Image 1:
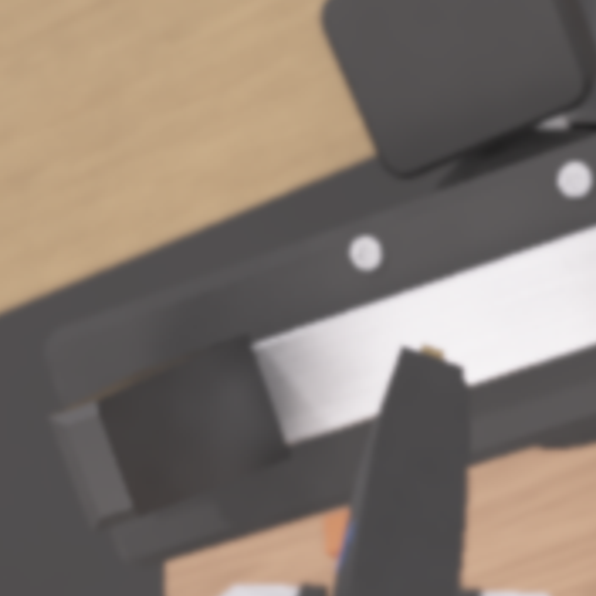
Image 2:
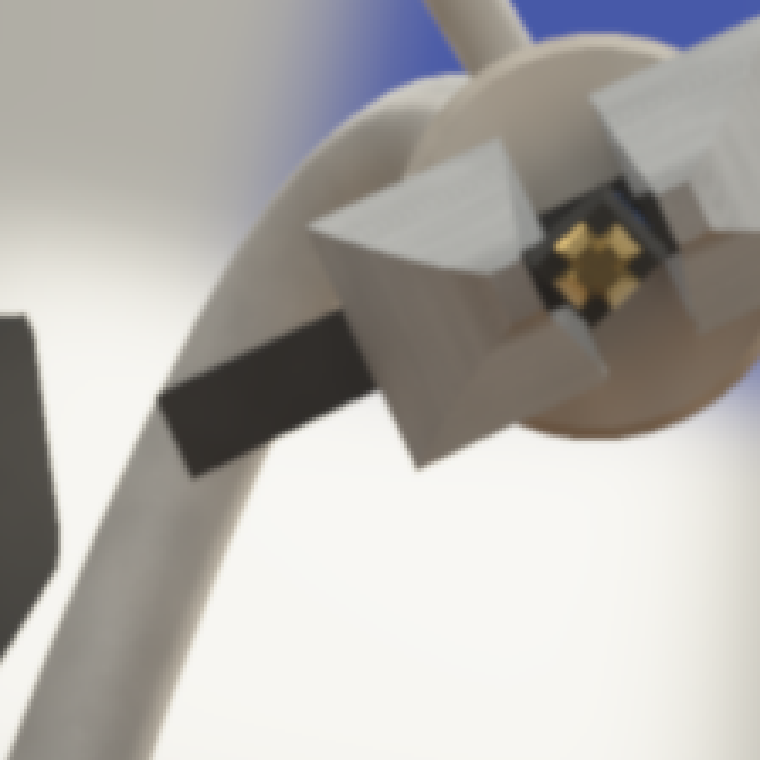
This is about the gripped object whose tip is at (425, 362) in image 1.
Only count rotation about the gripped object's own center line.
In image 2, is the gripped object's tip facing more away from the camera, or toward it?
Toward
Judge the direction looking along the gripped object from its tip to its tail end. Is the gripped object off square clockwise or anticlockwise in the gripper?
Anticlockwise
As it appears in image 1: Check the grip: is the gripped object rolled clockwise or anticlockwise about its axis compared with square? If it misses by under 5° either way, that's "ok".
Clockwise
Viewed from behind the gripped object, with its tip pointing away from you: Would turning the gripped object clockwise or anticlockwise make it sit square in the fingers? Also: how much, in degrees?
18.5° anticlockwise
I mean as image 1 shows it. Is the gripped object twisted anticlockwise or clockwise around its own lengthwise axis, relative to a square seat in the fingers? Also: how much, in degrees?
18.5° clockwise
